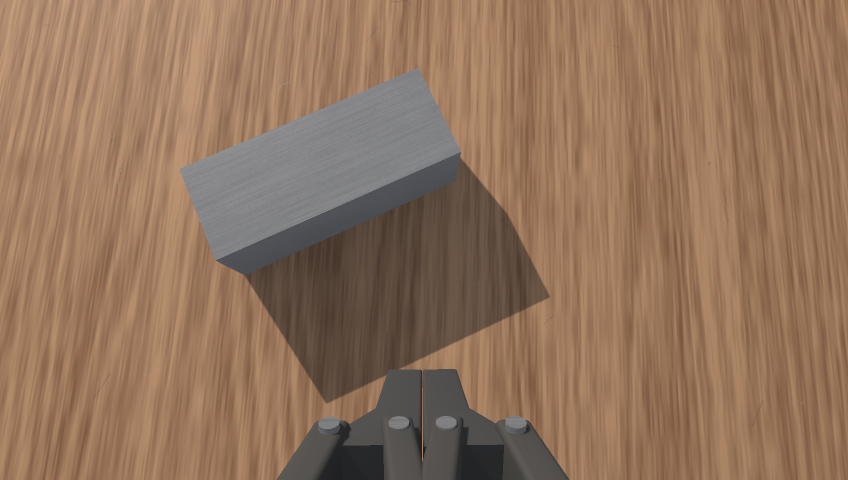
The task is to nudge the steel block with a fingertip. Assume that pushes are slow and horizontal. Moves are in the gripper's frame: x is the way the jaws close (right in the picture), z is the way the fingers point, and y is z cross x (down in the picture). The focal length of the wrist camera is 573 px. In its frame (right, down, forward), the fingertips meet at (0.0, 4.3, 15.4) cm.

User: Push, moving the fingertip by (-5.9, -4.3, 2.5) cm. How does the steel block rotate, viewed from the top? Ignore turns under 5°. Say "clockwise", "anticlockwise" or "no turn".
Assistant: clockwise

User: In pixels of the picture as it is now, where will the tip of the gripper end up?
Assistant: (215, 221)
